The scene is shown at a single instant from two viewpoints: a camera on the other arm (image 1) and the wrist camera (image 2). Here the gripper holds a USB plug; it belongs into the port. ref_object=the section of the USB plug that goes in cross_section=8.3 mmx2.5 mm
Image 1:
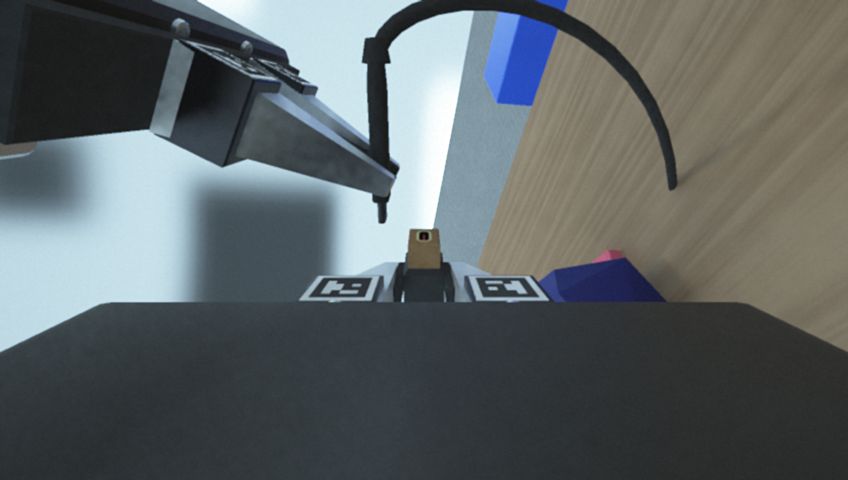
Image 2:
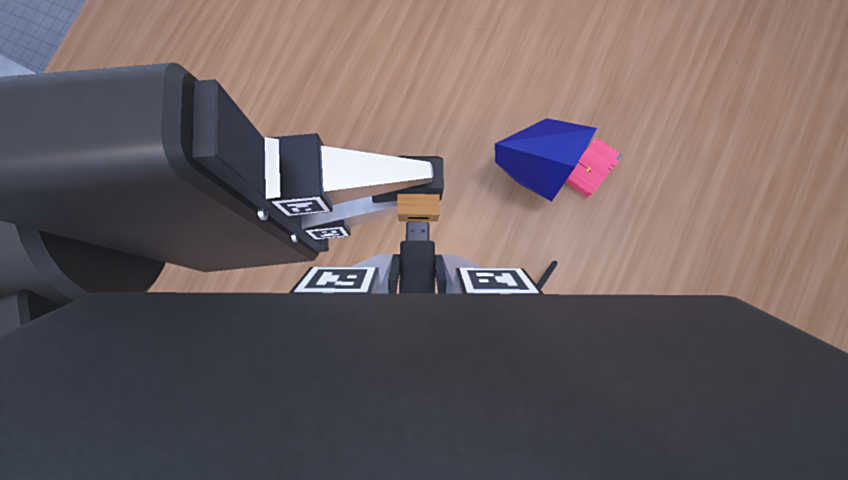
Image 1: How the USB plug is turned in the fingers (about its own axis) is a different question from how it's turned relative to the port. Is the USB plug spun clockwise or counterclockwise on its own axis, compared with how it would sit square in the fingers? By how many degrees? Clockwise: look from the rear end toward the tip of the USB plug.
1° counterclockwise
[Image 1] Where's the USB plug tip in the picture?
(382, 220)
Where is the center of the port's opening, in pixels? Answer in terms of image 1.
(424, 236)
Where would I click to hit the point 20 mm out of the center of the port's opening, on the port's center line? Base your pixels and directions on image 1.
(424, 175)
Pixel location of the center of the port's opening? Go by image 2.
(418, 218)
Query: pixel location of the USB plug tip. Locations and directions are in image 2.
(417, 222)
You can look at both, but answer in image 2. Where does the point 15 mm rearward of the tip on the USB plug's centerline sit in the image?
(417, 264)
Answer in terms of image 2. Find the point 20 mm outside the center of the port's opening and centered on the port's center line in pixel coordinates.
(418, 269)
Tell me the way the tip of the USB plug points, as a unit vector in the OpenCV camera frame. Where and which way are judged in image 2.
[0.00, -0.97, 0.23]
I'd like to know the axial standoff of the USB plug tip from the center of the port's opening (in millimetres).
5.5
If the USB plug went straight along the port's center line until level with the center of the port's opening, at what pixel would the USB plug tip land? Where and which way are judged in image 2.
(417, 207)
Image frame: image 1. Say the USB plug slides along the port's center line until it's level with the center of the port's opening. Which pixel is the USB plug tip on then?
(383, 236)
